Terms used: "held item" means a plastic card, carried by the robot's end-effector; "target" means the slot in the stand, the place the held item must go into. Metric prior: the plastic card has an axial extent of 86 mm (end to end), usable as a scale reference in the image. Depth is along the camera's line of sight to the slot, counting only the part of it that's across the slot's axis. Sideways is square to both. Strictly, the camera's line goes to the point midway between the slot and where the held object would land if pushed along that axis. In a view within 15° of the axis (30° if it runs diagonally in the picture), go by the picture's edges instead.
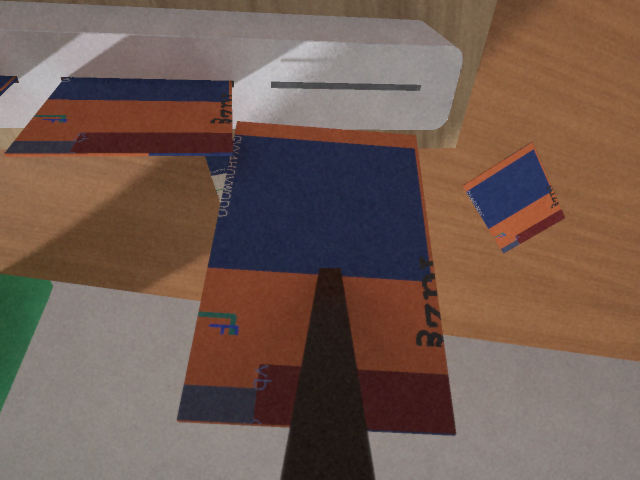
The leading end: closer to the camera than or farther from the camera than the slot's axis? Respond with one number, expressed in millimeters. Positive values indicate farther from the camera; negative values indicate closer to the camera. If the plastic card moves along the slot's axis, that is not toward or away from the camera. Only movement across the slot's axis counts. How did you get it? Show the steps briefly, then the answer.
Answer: Leading end at [327, 128], slot at [348, 86]
Gap along the axis ≈ 33.6 mm
Pushed straight in, it lands at [311, 88]
Its miss has a component of 15.4 px closer to the camera
Scale that way ≈ 2.67 px/mm
Offset = 15.4 / 2.67 = 5.8 mm
Answer: -5.8

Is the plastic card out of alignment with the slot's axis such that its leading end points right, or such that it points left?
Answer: Right

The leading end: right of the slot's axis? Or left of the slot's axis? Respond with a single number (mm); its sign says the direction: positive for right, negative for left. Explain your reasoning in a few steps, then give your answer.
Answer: Leading end at [327, 128], slot at [348, 86]
Gap along the axis ≈ 33.6 mm
Pushed straight in, it lands at [311, 88]
Its miss has a component of 33.8 px left
Scale that way ≈ 2.82 px/mm
Offset = 33.8 / 2.82 = 12.0 mm
Answer: -12.0

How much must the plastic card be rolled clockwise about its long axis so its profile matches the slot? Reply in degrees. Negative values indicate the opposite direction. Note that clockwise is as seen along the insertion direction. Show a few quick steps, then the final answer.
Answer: Across its leading end, its midline runs from [241, 122] to [411, 135]
Matched to the slot, that would run from [241, 120] to [410, 136]
So it's rolled about 1° counterclockwise
Answer: 1

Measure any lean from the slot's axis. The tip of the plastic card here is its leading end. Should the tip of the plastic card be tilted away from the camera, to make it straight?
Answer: Yes

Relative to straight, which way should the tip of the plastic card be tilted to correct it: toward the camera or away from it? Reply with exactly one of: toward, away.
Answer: away
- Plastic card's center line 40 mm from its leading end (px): [323, 236]
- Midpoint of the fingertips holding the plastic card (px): [329, 309]
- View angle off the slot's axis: 23 degrees
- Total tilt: 19 degrees
